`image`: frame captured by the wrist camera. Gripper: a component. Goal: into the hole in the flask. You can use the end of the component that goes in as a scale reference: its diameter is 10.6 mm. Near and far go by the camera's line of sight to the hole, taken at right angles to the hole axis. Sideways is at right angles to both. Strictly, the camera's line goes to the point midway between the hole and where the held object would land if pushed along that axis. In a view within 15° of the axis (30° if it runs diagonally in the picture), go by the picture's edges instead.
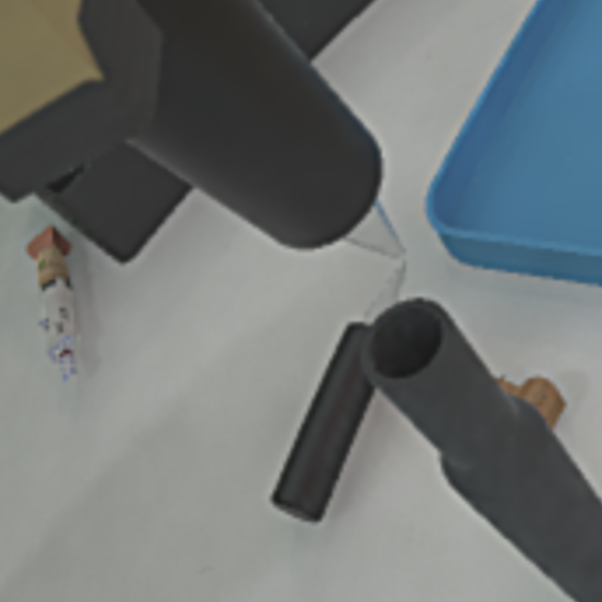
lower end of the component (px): (396, 251)
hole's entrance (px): (405, 342)
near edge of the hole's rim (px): (424, 367)
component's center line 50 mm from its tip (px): (223, 98)
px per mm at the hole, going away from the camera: 5.6
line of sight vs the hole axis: 40°
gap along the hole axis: 3 mm
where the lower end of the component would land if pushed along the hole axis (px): (404, 262)
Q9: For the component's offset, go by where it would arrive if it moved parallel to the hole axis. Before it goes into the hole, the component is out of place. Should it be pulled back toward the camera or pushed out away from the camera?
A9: Pulled back
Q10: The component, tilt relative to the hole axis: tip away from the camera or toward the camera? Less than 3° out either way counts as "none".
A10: away
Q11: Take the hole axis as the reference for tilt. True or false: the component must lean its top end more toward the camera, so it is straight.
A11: False
